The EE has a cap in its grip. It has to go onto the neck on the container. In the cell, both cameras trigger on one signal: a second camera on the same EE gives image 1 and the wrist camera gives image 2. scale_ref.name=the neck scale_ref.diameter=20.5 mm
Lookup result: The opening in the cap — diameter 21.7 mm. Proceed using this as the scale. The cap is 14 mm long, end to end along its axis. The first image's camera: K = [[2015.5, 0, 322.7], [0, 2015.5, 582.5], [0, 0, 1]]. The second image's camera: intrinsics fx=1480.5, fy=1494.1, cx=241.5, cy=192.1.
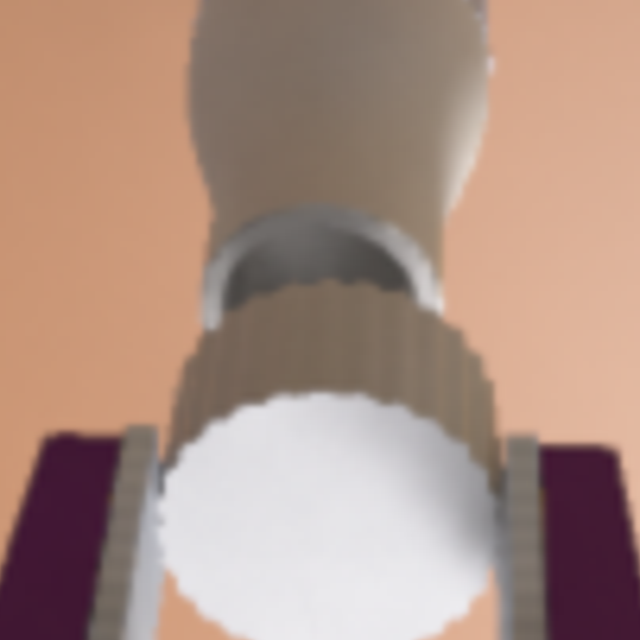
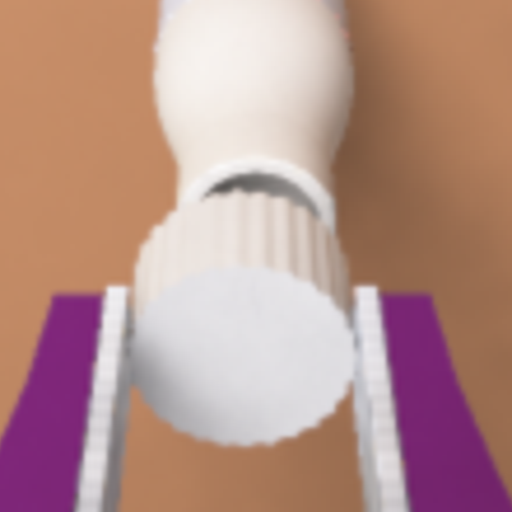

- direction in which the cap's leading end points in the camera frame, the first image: [0.04, -0.66, 0.75]
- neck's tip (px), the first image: (320, 313)
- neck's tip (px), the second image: (255, 228)
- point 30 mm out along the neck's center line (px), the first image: (302, 543)
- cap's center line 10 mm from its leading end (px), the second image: (242, 334)
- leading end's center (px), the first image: (335, 417)
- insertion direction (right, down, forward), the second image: [0.00, -0.54, 0.84]
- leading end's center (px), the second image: (242, 281)

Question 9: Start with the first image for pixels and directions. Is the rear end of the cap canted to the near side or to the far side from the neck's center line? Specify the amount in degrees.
0°
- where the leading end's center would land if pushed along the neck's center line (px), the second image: (242, 221)
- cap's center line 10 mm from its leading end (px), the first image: (330, 496)
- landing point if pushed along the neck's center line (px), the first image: (341, 325)

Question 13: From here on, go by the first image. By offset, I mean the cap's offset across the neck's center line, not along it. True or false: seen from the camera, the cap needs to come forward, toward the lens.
True
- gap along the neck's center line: 13.0 mm

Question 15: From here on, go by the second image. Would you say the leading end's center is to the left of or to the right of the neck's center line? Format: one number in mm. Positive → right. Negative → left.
-1.8

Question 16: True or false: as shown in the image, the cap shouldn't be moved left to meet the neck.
True
